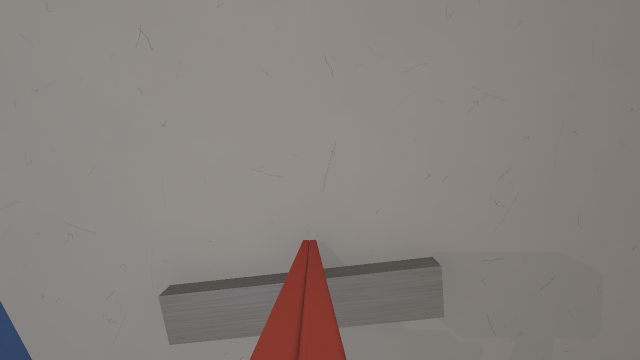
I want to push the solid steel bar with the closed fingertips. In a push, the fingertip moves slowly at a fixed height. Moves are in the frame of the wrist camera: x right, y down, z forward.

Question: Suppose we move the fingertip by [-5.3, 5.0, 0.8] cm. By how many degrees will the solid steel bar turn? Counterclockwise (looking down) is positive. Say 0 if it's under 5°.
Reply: 16
